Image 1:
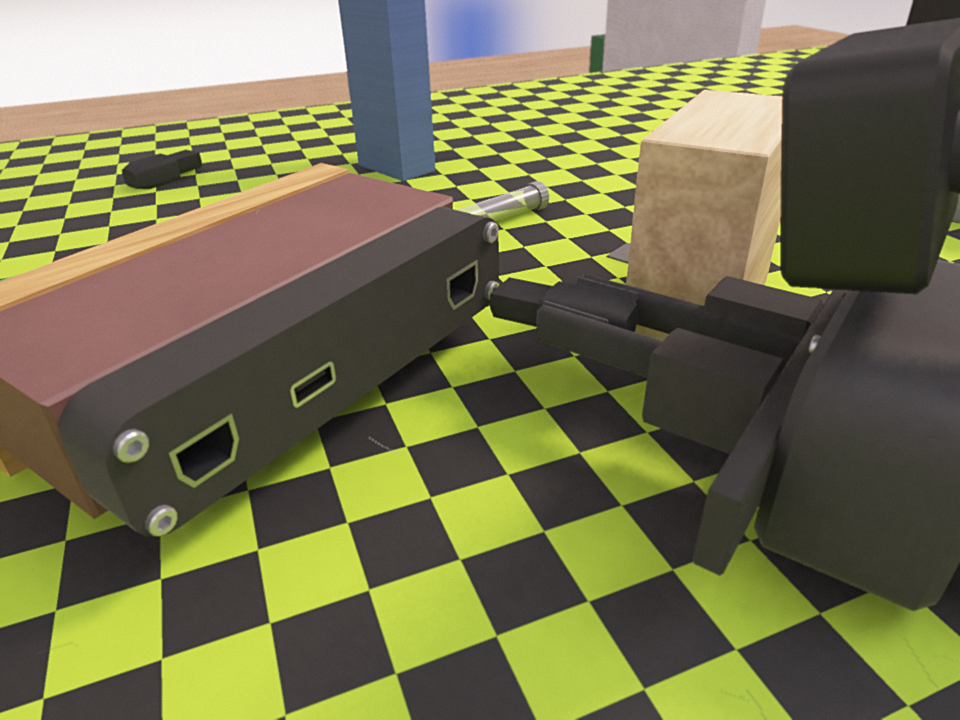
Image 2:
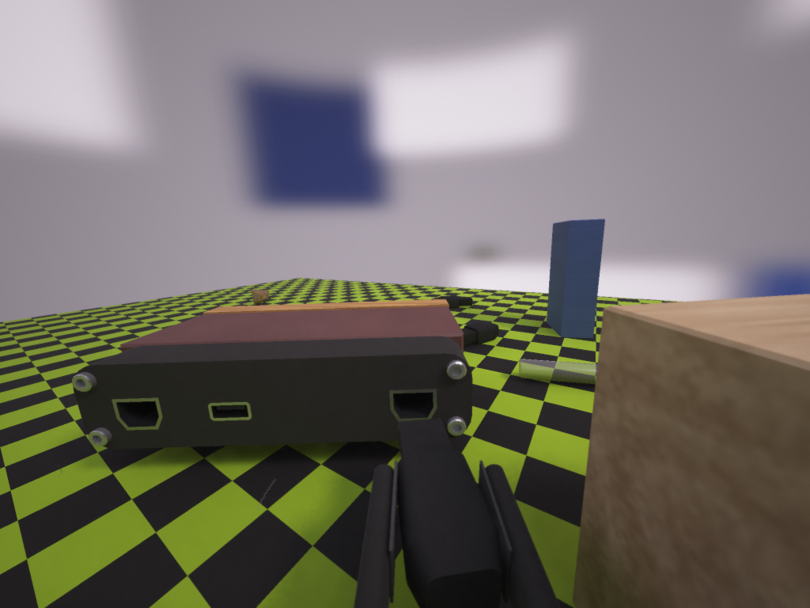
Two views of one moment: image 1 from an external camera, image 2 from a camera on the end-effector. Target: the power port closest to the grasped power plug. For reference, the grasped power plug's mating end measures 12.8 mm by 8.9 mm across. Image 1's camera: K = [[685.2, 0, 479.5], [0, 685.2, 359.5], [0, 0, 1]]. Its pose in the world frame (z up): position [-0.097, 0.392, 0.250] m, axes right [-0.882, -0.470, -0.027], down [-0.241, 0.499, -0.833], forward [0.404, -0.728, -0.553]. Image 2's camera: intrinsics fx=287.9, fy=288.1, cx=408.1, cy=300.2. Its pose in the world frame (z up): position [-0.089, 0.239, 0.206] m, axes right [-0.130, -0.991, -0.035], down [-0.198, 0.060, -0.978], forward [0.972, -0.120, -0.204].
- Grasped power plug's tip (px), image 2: (419, 432)
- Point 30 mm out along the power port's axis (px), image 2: (415, 476)
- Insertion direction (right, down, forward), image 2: [0.00, -0.20, 0.98]
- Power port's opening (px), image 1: (463, 286)
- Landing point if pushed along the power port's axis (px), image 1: (465, 287)
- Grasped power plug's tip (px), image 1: (499, 298)
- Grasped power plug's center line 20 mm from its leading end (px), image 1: (560, 311)
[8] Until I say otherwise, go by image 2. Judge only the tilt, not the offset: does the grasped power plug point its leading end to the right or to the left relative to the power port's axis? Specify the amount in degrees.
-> 8 degrees left
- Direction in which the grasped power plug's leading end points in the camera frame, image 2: [-0.14, -0.19, 0.97]
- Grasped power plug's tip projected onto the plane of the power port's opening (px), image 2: (417, 408)
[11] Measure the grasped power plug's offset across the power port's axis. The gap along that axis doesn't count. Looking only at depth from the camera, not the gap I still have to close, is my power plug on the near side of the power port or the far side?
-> It's on the far side.
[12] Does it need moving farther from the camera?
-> No.
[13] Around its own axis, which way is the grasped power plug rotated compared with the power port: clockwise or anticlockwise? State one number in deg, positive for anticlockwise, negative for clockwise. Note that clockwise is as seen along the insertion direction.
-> -2
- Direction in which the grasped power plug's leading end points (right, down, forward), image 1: [-0.88, -0.23, 0.41]
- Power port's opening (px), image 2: (413, 405)
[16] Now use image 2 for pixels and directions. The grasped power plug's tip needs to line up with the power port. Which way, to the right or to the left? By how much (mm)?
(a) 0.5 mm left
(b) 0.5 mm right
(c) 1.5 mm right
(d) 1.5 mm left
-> d
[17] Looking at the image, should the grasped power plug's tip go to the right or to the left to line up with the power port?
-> Left
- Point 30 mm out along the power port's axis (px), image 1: (546, 312)
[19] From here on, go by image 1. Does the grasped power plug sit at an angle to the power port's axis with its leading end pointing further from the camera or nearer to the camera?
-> Nearer
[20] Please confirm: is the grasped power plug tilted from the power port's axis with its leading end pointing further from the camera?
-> No
